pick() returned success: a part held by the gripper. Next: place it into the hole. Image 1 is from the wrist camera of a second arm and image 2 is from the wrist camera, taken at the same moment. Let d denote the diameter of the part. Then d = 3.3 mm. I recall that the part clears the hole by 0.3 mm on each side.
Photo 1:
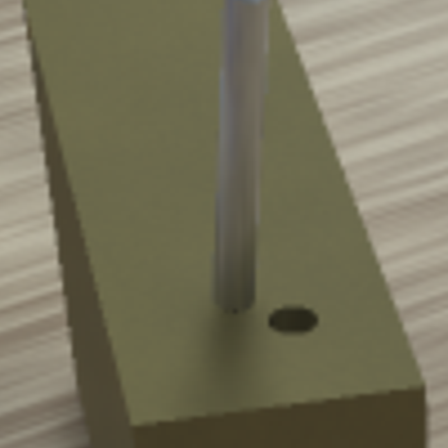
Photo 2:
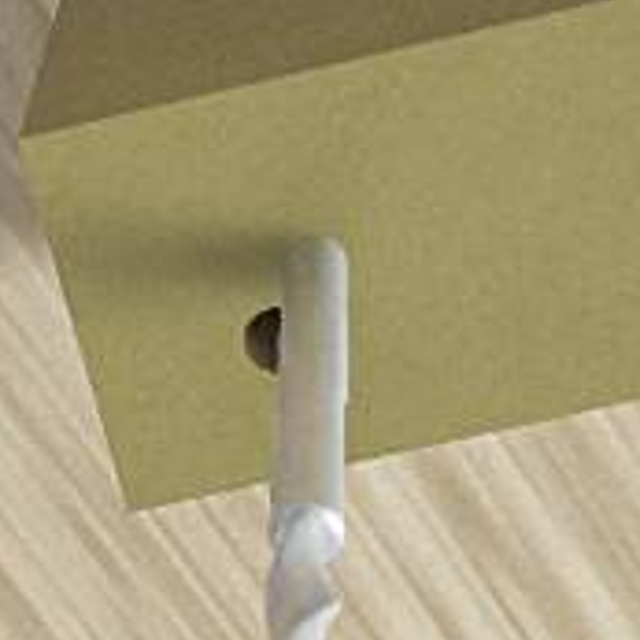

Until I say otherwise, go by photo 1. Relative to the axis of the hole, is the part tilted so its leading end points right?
no
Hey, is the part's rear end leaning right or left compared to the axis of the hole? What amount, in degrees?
right, 6.0°
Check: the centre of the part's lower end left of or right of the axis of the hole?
left
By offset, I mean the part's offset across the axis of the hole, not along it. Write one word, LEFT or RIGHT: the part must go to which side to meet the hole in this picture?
RIGHT
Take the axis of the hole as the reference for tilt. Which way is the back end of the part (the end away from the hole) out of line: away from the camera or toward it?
Toward it
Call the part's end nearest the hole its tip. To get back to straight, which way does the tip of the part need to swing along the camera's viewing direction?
Toward the camera
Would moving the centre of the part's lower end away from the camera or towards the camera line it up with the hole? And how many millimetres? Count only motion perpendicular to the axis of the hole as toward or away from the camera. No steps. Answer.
towards, 2.4 mm
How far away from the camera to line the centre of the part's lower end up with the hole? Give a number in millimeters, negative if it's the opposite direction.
-2.4
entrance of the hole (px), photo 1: [293, 320]
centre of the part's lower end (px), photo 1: [233, 302]
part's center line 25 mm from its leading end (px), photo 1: [246, 16]
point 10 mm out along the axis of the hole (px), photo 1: [285, 208]
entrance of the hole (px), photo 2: [278, 340]
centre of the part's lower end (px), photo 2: [315, 260]
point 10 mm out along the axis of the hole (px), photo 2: [281, 413]
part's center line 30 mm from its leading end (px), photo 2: [304, 572]
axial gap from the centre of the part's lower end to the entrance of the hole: 0.3 mm
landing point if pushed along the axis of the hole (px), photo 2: [315, 258]
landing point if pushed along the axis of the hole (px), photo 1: [233, 305]
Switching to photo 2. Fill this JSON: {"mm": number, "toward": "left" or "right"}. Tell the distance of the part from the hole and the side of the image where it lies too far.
{"mm": 2.3, "toward": "right"}
